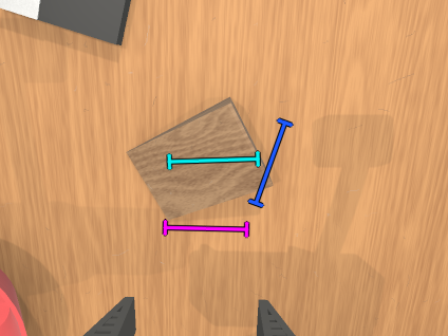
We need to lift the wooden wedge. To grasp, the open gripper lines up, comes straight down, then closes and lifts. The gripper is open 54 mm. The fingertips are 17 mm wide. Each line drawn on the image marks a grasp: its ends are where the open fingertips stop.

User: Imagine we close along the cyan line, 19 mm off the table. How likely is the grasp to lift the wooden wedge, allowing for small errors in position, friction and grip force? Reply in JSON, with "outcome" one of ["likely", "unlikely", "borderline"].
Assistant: {"outcome": "unlikely"}
